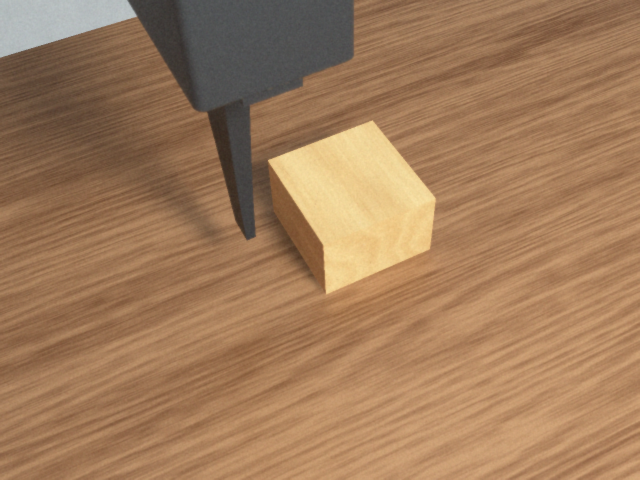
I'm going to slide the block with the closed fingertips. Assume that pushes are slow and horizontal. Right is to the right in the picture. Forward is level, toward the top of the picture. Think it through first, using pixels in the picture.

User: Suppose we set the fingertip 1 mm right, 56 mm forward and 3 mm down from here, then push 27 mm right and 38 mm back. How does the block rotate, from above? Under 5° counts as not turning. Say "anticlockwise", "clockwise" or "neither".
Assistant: Center of mass: (349, 205)
Path: (256, 144) to (311, 203)
Looking along the push, its line passes 17 mm right of the center of mass.
Pushing on the right turns it counterclockwise.
Answer: anticlockwise
